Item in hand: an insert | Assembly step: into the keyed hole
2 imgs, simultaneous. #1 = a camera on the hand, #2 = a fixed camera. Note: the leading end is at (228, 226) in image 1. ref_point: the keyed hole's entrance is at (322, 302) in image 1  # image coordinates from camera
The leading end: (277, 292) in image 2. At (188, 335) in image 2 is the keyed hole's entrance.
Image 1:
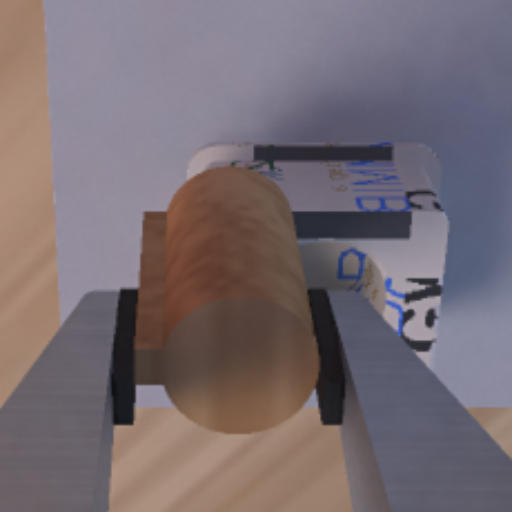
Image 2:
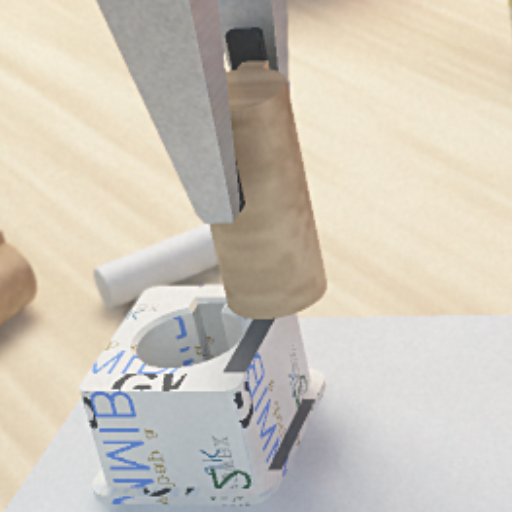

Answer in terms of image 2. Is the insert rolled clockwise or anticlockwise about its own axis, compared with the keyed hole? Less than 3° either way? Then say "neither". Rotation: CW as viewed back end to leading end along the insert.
neither
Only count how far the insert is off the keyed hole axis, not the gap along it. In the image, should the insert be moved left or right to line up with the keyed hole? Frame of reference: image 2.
Left
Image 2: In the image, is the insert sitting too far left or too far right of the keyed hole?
Right
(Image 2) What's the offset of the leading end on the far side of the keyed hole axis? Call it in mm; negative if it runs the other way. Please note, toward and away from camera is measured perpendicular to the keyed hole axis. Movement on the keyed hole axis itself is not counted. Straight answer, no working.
6.2
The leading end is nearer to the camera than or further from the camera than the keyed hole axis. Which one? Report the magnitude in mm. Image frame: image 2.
further, 6.2 mm
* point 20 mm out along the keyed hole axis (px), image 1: (340, 389)
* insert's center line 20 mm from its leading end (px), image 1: (235, 306)
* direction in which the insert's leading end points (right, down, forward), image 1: [0.00, -0.48, 0.88]
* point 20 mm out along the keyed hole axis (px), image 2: (158, 211)
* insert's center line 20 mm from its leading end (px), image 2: (251, 170)
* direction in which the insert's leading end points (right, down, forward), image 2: [0.13, 0.88, 0.46]
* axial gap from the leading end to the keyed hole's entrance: 0.1 mm
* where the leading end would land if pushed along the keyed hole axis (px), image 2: (277, 293)
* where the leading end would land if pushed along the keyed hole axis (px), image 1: (228, 226)
